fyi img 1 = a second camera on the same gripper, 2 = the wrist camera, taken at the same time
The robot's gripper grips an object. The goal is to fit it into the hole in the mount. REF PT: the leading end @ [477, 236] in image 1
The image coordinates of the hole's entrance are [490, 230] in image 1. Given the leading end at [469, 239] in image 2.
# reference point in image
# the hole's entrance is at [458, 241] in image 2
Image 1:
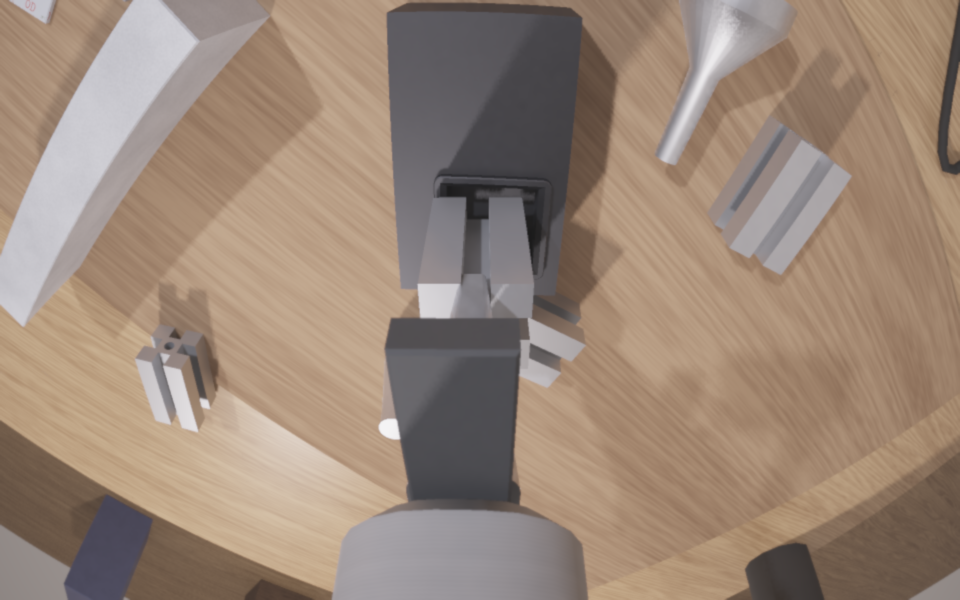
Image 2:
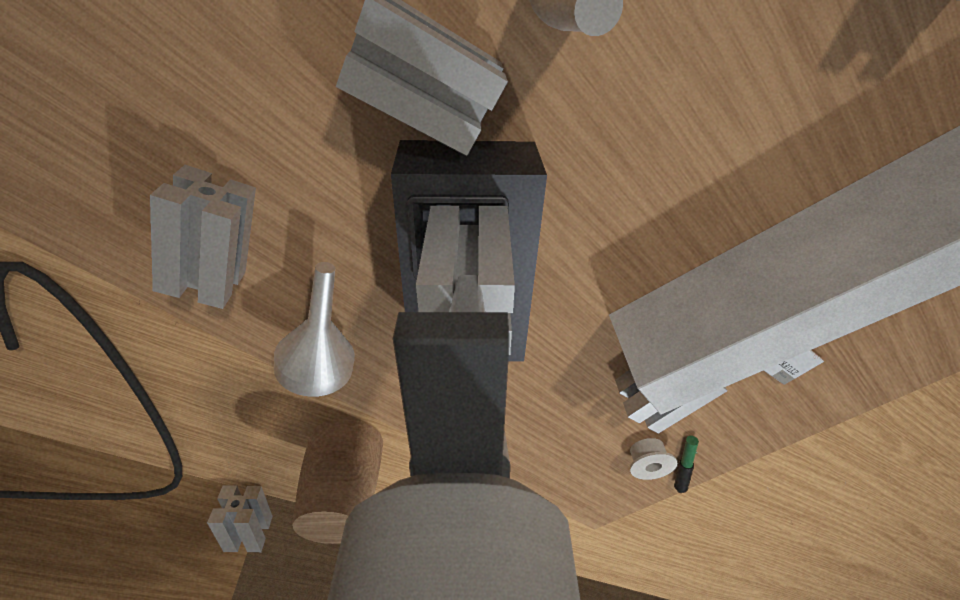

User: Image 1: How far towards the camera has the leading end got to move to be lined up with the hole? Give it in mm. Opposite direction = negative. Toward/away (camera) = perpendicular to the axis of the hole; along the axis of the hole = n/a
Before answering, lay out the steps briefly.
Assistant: Image 1: leading end at [477, 236], hole at [490, 230]
Image 2: leading end at [469, 239], hole at [458, 241]
Let g be the gap along the axis, d the offset away from image 1's camera, and s the offset to the right in image 1
s ≈ -4.5 mm
In image 1 it looks 2.1 mm out along the axis: 0.48 g + 0.88 d + 0.02 s = 2.1
In image 2 it looks -1.1 mm out along the axis: 0.53 g - 0.85 d - 0.04 s = -1.1
Solving: g = 0.8 mm, d = 2.0 mm
So: 2.0
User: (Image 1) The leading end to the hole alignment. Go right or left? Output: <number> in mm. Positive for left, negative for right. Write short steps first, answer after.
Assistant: Leading end at [477, 236], hole at [490, 230]
Gap along the axis ≈ 0.8 mm
Pushed straight in, it lands at [477, 234]
Its miss has a component of 12.7 px left
Scale that way ≈ 2.84 px/mm
Offset = 12.7 / 2.84 = 4.5 mm
So: -4.5
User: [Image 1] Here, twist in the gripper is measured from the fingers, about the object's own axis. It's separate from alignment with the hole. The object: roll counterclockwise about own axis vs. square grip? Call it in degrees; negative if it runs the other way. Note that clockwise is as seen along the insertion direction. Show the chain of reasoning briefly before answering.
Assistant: Across its leading end, its midline runs from [435, 236] to [520, 236]
Square in the fingers, that would run from [435, 236] to [520, 236]
So it's rolled about 0°
So: 0
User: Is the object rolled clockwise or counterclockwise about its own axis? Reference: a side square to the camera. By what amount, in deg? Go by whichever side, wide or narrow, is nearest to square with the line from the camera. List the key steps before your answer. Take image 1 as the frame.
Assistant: Across its leading end, its midline runs from [435, 236] to [520, 236]
Square to the camera, that would run from [435, 235] to [520, 236]
So it's rolled about 1° counterclockwise
So: 1 degree counterclockwise
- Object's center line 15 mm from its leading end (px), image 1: [477, 258]
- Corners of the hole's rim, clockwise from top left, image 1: [445, 188], [539, 192], [532, 270], [446, 266]
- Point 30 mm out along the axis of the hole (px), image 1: [487, 278]
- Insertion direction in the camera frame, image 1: [0.04, -0.59, 0.81]
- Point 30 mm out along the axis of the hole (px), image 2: [458, 285]
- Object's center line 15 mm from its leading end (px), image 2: [468, 259]
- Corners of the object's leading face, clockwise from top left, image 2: [430, 205], [507, 206], [504, 269], [435, 268]
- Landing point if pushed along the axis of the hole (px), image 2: [469, 238]
